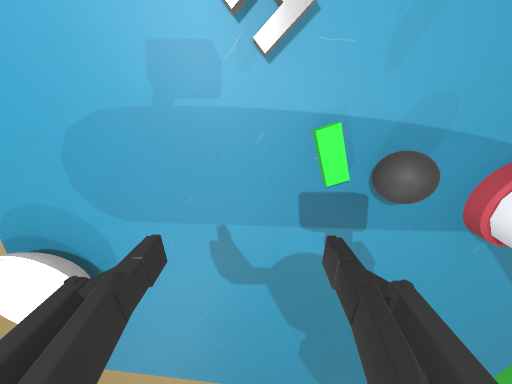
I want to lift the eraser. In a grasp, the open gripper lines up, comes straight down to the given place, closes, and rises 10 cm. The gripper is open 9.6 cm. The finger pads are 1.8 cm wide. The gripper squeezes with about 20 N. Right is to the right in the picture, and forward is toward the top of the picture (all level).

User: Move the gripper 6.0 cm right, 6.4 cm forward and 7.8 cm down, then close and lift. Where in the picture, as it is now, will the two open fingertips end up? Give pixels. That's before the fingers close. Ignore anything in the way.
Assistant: (263, 127) and (378, 126)

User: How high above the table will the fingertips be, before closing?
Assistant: 0.7 cm

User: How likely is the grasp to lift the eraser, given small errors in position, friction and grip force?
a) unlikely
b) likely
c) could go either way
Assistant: b
